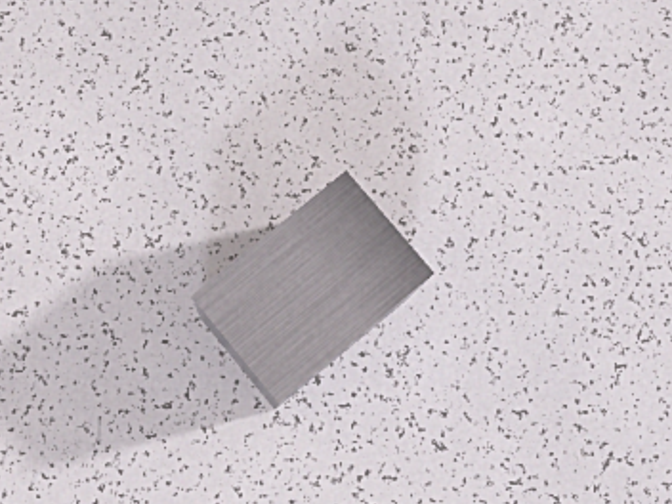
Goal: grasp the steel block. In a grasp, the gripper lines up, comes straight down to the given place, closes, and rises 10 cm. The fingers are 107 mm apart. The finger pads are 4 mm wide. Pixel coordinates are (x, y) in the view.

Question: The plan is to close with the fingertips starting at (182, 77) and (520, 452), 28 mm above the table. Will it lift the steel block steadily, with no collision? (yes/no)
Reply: yes
